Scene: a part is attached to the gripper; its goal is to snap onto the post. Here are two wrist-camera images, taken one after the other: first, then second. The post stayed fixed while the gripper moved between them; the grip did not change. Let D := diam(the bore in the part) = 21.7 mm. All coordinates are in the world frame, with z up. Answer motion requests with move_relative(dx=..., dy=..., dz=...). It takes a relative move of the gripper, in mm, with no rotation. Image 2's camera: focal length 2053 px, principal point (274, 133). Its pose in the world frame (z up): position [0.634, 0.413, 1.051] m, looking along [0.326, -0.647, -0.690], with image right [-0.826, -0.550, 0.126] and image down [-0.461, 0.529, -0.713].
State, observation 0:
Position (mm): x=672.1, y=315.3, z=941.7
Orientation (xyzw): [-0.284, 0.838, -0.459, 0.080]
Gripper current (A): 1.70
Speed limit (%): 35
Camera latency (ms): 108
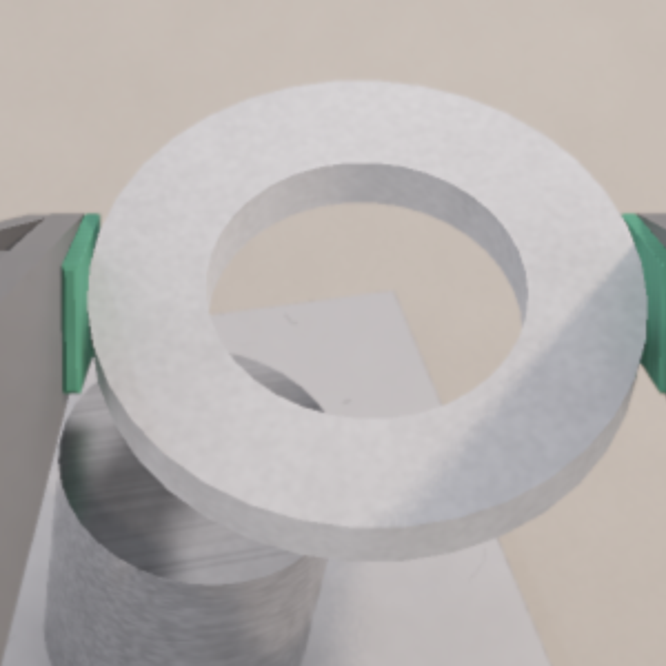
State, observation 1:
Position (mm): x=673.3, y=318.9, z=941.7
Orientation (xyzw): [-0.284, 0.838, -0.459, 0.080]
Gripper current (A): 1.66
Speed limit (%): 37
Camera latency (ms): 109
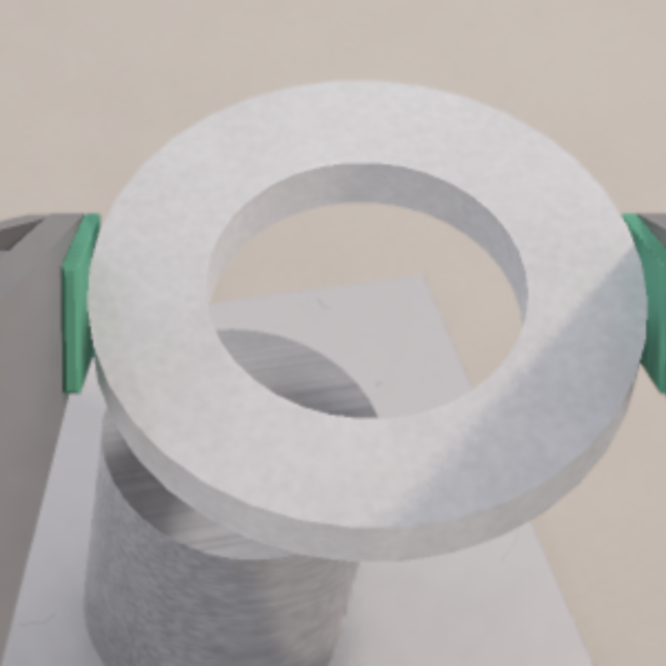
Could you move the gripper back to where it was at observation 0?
move_relative(dx=-1.2, dy=-3.6, dz=0.0)
